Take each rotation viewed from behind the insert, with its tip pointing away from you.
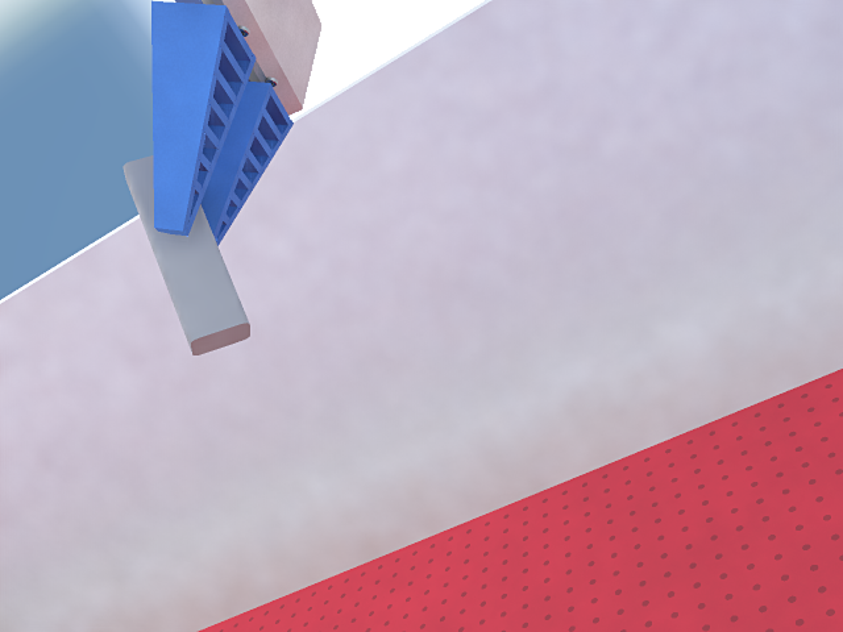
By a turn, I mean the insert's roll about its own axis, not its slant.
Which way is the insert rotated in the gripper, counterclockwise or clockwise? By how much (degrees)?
19° counterclockwise

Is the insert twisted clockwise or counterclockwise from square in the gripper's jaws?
Counterclockwise
